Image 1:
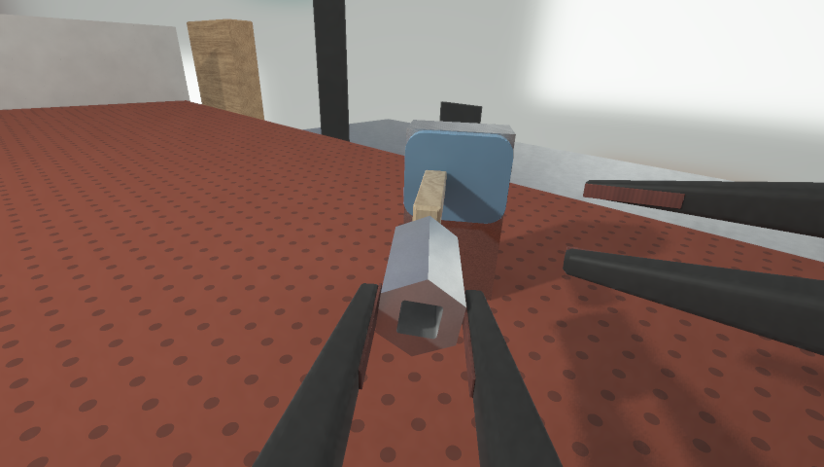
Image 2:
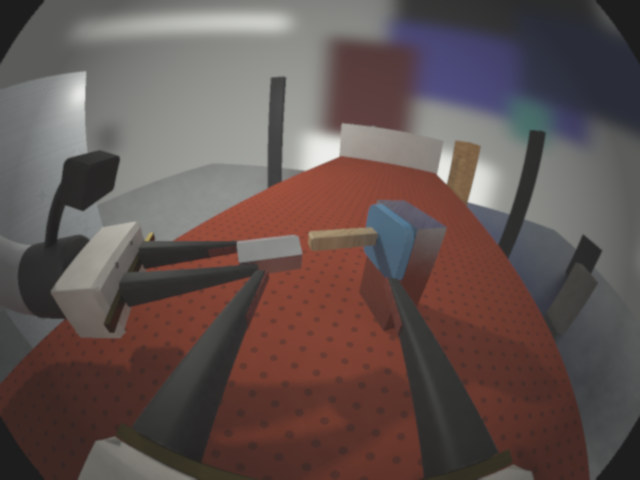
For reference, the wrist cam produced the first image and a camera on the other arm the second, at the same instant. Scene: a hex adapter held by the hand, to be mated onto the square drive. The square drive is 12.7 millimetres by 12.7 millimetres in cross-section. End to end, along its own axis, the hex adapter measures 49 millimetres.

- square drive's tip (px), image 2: (309, 241)
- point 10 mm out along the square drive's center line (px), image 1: (424, 229)
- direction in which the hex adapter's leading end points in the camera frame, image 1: [0.06, -0.42, 0.90]
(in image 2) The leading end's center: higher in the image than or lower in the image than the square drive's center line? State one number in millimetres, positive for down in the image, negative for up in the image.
7.4
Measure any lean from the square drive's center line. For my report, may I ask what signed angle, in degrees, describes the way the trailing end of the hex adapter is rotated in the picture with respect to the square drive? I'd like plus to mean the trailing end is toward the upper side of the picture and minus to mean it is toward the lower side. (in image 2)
-2°
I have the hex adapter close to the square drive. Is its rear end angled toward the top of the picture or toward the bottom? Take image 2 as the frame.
Bottom
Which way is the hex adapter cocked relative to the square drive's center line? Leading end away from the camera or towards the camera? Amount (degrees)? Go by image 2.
away, 3°
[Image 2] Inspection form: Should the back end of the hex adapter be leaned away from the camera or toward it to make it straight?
The back end should be leaned 3° away from the camera.
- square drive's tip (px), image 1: (426, 220)
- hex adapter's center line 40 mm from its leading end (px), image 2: (249, 257)
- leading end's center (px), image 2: (297, 251)
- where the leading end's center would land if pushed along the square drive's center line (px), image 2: (309, 250)
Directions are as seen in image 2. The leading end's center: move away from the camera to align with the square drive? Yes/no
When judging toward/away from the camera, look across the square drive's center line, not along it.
no
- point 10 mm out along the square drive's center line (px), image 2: (297, 242)
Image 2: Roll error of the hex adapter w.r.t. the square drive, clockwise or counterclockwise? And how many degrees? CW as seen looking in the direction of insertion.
clockwise, 7°
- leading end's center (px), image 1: (423, 247)
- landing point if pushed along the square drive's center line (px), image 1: (425, 237)
